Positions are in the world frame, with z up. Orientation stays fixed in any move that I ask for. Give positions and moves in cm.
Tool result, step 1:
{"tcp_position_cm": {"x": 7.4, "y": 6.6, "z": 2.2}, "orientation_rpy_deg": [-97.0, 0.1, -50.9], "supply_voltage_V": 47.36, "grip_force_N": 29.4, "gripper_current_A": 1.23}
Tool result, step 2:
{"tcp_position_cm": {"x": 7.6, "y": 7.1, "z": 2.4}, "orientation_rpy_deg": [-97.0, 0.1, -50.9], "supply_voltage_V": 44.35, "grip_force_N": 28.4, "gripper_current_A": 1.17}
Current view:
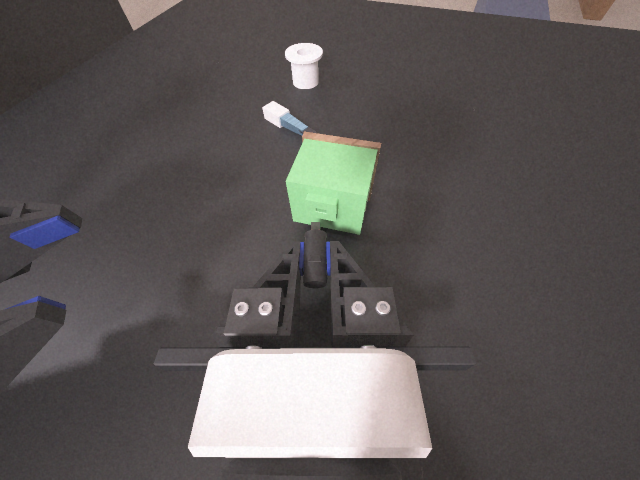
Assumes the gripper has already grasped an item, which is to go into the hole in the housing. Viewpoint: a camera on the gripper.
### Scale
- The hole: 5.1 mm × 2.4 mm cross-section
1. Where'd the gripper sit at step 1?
{"x": 7.4, "y": 6.6, "z": 2.2}

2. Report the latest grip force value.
28.4 N
